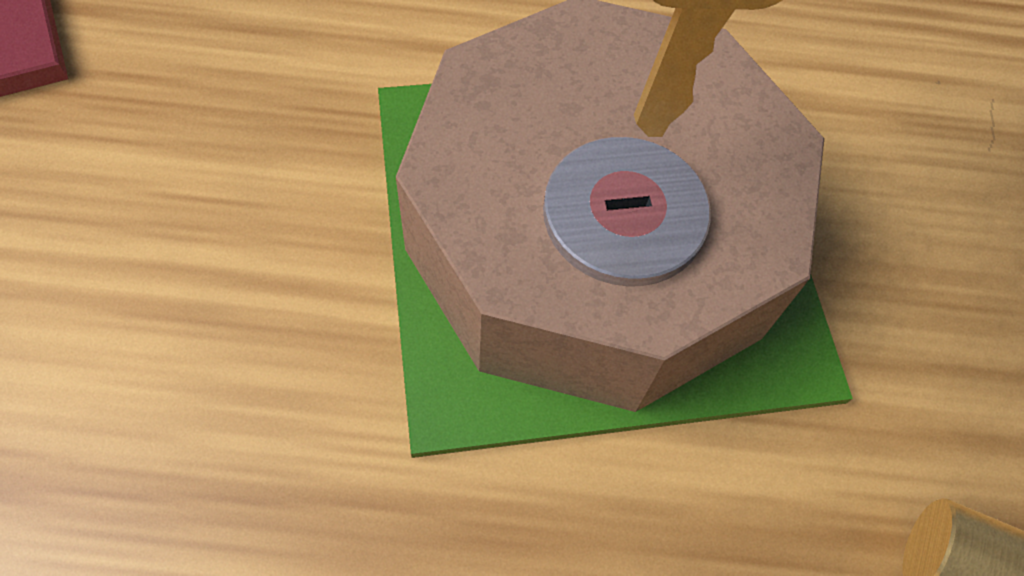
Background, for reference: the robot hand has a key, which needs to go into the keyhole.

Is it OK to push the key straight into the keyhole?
No. Tilt the key's top 3.9 degrees left and 7.1 degrees toward the camera, pivoting on its tip. Shift the key 1.0 mm toward the camera. Then guide it straight in.

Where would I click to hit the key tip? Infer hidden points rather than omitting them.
(653, 132)

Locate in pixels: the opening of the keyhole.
(628, 203)

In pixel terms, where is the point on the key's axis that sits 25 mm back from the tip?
(707, 8)

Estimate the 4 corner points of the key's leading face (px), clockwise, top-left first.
(645, 127), (659, 127), (662, 136), (648, 137)

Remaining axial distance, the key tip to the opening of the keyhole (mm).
20.1 mm

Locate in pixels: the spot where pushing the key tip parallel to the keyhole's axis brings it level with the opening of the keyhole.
(632, 199)

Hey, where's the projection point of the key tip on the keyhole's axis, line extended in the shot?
(649, 136)
